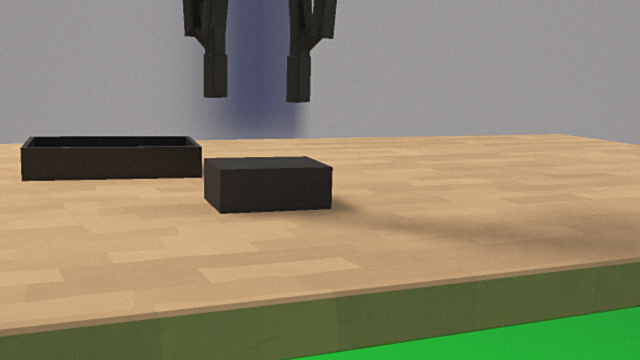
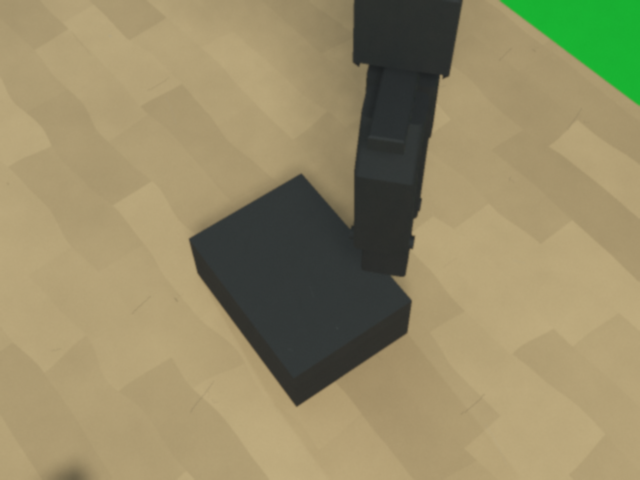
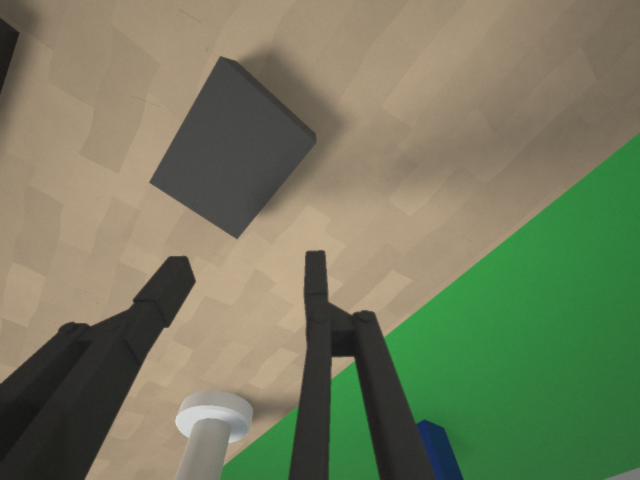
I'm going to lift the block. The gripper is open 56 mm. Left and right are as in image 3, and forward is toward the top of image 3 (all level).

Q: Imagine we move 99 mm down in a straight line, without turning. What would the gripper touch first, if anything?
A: The block
